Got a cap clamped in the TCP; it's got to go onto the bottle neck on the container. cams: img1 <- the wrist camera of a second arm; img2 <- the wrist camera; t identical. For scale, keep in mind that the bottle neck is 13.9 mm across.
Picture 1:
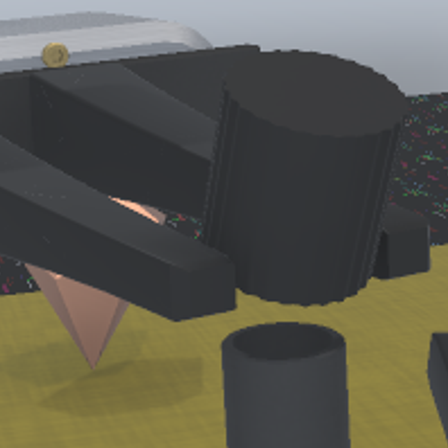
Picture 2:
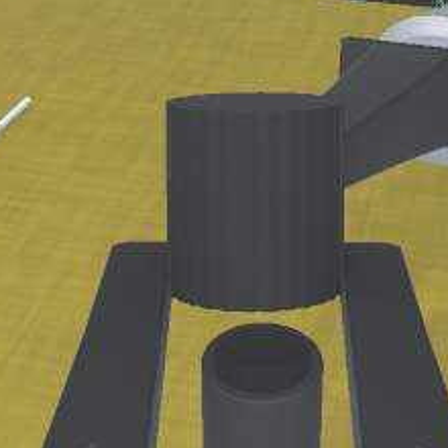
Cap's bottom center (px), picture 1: (285, 254)
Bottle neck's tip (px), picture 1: (282, 340)
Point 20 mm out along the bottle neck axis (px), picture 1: (273, 165)
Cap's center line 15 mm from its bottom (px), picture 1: (306, 137)
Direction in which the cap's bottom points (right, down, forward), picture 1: [-0.10, 0.88, 0.46]
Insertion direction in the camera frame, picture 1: [0.07, 0.99, 0.14]
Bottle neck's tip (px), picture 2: (262, 359)
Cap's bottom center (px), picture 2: (255, 288)
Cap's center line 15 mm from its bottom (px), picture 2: (254, 152)
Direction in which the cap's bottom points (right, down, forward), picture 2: [0.00, 1.00, 0.05]
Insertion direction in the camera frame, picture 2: [-0.01, 0.91, 0.42]
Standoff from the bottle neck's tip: 10 mm
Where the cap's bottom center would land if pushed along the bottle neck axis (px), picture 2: (255, 359)
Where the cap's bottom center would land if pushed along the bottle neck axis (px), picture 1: (289, 339)

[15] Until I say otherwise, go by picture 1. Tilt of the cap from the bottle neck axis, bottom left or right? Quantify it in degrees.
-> 11 deg left

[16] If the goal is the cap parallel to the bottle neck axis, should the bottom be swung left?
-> No

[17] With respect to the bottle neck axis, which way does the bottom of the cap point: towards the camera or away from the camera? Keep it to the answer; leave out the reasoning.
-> Away

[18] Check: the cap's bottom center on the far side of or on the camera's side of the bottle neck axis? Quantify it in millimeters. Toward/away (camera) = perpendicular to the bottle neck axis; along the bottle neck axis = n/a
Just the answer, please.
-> 0 mm

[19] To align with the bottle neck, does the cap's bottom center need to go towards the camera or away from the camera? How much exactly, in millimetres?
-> 0 mm

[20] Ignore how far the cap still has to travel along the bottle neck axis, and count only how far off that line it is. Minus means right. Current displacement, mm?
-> -1 mm

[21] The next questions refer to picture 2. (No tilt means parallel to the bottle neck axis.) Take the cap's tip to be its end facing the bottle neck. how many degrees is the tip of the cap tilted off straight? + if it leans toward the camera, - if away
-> +22°

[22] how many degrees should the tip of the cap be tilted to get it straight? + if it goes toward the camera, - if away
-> -22°
